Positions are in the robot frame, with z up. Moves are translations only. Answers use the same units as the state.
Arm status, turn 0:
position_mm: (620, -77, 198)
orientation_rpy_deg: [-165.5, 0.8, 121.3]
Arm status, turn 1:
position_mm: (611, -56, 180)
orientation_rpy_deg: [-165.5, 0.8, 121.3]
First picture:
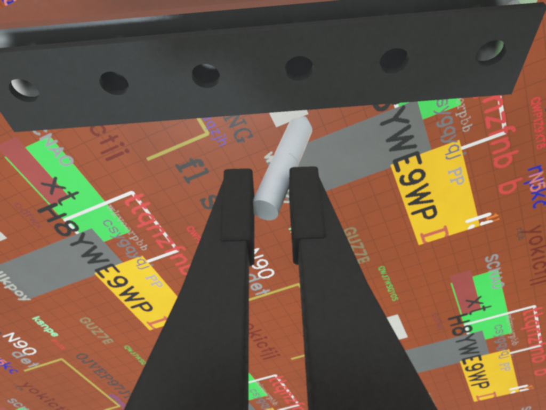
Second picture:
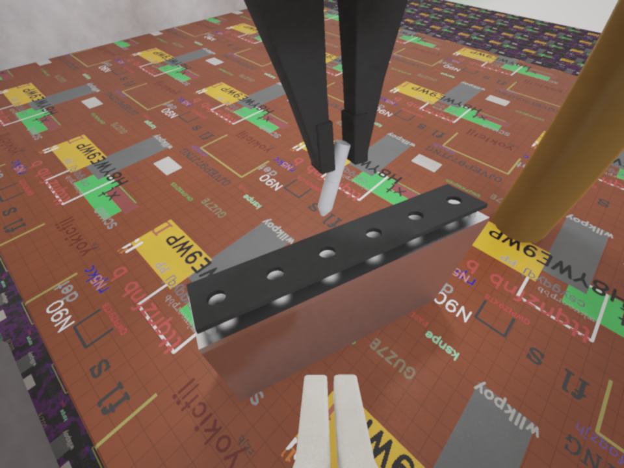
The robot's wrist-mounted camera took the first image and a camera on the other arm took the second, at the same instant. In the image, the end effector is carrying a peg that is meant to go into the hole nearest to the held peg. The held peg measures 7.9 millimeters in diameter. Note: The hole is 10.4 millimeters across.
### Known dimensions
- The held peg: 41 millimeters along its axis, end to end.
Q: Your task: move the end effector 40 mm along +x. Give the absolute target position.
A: (651, -56, 180)
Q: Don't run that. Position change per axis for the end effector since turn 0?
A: (-9, 21, -18)
